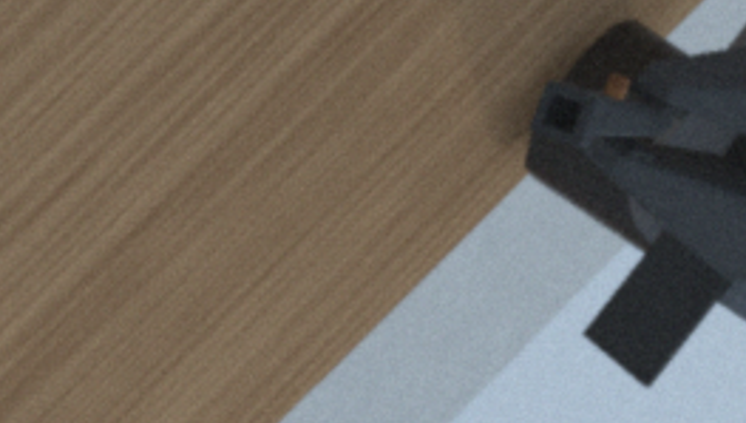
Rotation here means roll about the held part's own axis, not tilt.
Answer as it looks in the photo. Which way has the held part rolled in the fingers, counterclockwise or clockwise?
Counterclockwise
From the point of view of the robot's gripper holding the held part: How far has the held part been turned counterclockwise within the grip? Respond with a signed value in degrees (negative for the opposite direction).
-17.0
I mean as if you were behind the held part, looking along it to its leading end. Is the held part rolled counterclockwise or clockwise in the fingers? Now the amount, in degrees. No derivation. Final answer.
17.0° clockwise
